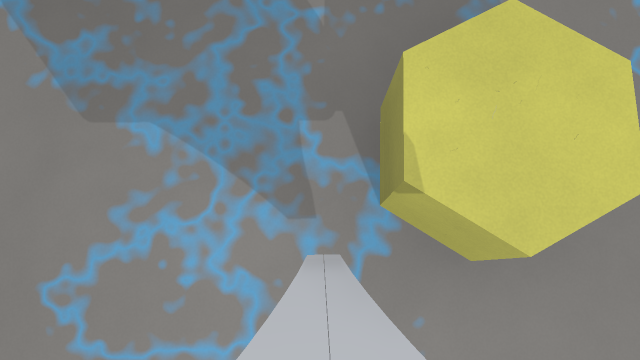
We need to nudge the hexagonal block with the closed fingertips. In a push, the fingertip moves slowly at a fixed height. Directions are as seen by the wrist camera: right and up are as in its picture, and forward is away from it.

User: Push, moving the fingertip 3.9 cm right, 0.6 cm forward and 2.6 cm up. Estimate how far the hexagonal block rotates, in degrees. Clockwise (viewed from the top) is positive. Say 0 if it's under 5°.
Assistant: 0

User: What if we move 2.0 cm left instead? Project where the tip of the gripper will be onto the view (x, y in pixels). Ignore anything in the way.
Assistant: (260, 261)
